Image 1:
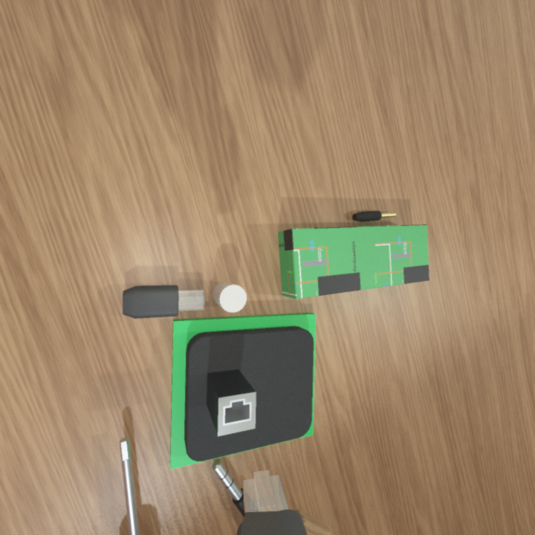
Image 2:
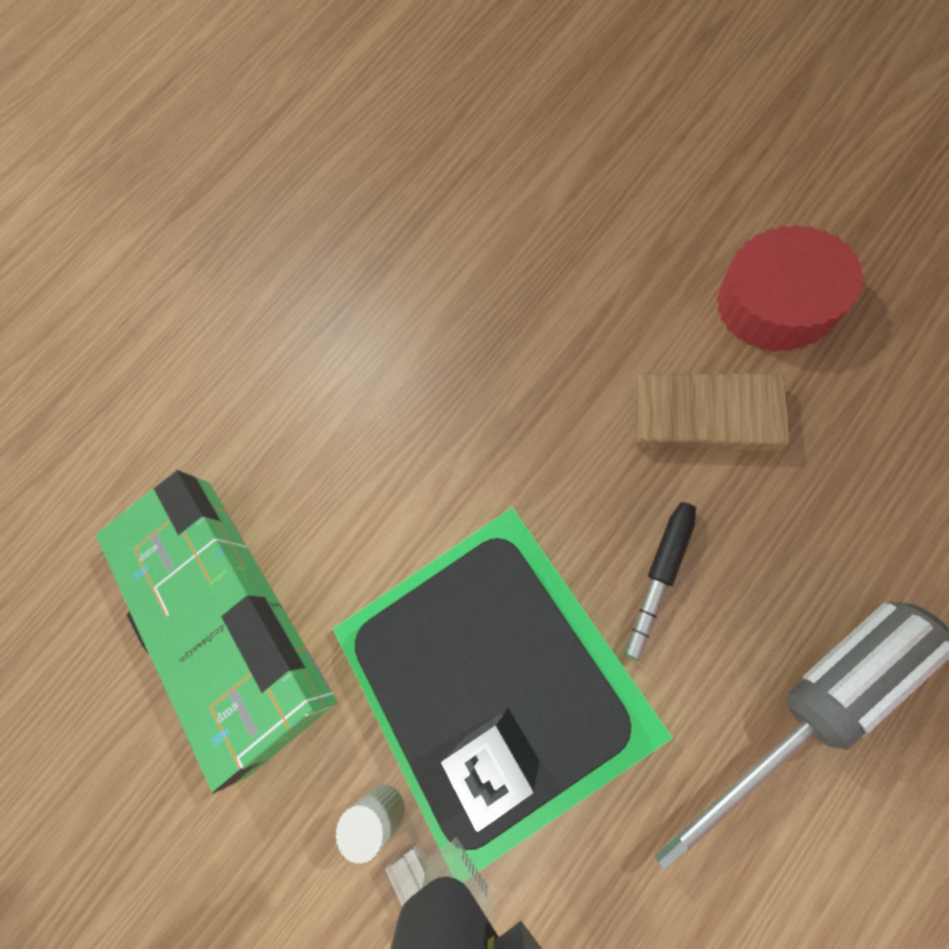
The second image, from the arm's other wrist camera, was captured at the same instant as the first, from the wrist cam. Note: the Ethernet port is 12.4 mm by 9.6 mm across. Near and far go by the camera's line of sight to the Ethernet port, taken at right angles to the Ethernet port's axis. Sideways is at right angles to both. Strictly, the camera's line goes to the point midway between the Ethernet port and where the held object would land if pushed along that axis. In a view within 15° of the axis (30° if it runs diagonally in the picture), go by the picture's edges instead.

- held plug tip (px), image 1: [261, 486]
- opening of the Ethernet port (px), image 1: [237, 413]
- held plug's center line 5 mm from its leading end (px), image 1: [263, 500]
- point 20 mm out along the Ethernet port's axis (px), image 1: [250, 437]
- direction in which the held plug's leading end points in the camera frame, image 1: [-0.18, -0.05, 0.98]
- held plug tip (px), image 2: [460, 876]
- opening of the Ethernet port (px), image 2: [486, 777]
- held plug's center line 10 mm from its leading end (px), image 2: [456, 916]
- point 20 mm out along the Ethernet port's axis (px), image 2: [472, 802]
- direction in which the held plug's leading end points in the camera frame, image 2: [0.04, 0.15, 0.99]
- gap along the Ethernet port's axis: 45 mm
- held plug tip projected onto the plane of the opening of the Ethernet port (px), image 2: [495, 794]
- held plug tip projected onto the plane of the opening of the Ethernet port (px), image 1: [227, 415]
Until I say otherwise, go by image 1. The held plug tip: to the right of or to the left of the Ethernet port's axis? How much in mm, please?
4 mm left
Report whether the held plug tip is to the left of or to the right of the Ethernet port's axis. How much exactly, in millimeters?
4 mm left
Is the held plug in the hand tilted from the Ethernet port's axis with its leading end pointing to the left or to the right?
right
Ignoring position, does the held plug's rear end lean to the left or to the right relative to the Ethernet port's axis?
left
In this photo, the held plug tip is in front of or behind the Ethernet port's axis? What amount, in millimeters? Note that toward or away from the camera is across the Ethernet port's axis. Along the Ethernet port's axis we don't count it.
2 mm in front
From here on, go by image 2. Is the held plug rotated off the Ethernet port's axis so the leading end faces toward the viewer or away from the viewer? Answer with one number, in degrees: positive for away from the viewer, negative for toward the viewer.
-3
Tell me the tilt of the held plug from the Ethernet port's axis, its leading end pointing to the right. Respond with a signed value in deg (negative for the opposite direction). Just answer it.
-11
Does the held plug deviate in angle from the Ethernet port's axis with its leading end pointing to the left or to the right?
left
